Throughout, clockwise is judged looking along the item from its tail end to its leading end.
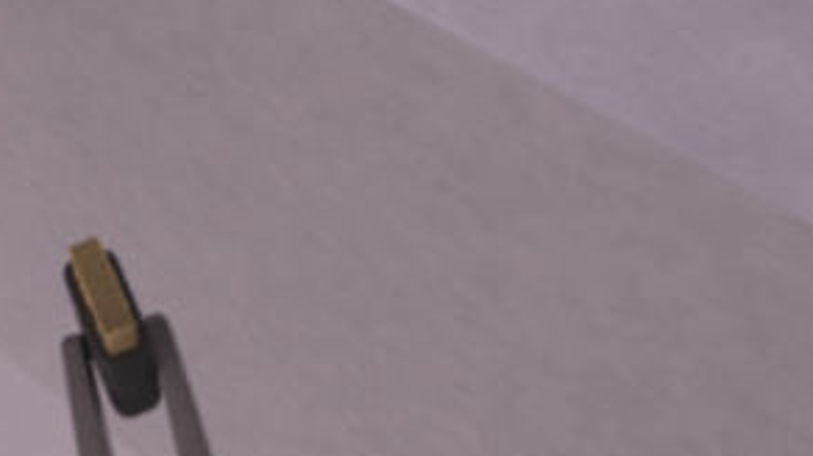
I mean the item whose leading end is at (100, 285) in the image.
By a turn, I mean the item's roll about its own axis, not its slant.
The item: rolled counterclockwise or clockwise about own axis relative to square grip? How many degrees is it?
Clockwise, 10.8°
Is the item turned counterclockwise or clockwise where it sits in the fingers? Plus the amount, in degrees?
Clockwise, 10.8°
